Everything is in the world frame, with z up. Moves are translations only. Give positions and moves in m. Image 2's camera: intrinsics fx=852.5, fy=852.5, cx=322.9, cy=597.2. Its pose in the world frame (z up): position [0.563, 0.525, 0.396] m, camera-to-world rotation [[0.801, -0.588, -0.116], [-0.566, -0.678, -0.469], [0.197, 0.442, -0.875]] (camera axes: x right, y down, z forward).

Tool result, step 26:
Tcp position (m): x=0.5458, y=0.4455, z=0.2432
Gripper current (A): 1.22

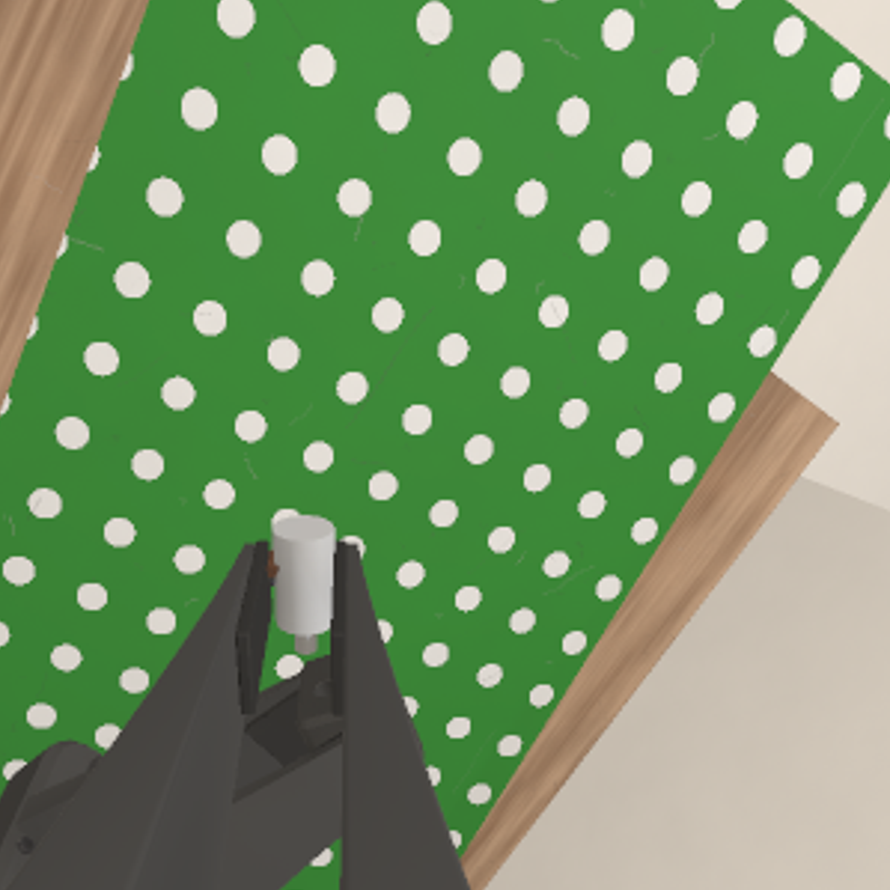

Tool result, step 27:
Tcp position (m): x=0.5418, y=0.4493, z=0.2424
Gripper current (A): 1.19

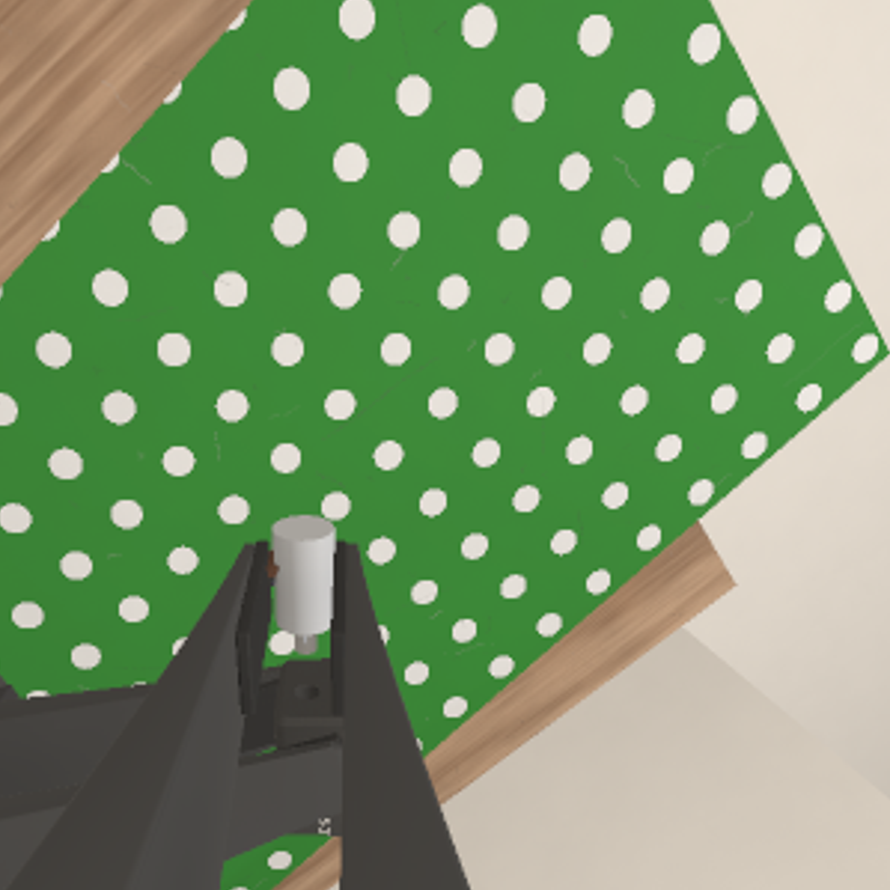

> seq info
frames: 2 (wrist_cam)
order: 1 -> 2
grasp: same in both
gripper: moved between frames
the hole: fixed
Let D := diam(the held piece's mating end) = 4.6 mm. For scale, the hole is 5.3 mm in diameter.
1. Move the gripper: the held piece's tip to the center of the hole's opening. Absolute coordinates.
x=0.5357, y=0.4401, z=0.2419

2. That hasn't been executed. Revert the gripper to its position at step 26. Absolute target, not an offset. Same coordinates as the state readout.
x=0.5458, y=0.4455, z=0.2432

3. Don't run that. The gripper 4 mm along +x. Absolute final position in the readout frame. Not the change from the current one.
x=0.5458, y=0.4493, z=0.2424

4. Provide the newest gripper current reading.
1.19 A
